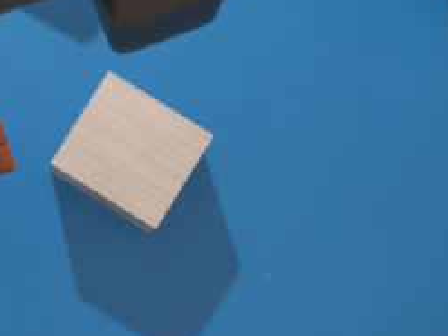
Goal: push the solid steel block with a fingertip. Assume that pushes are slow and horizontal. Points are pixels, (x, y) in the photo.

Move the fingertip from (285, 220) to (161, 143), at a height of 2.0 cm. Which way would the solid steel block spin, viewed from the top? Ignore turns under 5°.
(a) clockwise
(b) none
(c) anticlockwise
c
